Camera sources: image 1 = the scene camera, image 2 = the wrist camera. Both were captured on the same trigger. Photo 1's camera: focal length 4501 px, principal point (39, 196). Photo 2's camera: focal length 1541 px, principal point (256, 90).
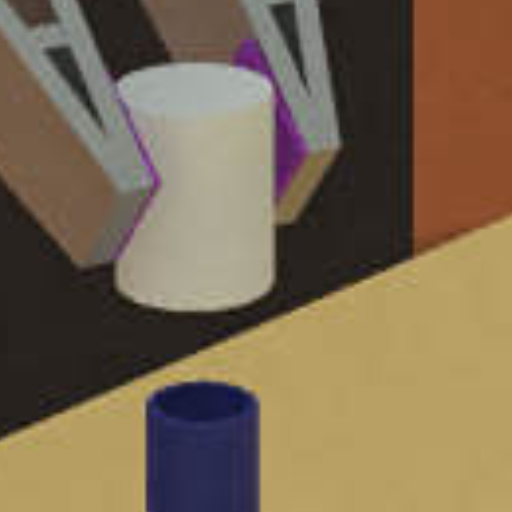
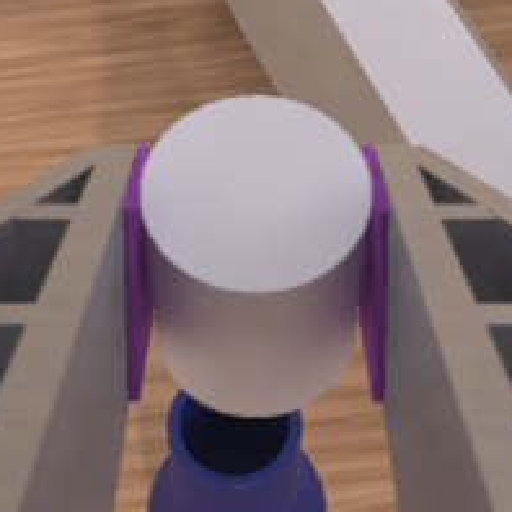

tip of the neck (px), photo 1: (201, 402)
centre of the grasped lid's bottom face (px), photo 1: (195, 282)
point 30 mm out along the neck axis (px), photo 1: (198, 157)
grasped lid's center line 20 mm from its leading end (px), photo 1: (193, 115)
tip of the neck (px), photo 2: (234, 423)
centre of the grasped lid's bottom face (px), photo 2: (256, 325)
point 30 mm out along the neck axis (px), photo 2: (230, 275)
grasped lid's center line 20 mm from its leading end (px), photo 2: (256, 210)
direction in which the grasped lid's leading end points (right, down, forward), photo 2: [0.00, 0.58, 0.82]
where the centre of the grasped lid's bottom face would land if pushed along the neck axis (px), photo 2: (256, 399)
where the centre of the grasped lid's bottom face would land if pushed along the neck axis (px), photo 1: (196, 413)

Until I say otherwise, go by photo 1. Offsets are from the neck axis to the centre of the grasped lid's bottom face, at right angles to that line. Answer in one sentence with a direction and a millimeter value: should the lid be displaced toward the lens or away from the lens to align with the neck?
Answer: It should be displaced 3 mm away from the lens.

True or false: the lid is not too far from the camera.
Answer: True

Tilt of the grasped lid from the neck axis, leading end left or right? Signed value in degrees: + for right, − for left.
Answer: 0.0

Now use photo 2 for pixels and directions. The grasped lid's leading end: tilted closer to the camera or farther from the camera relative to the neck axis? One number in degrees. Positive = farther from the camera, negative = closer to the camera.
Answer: 0.0
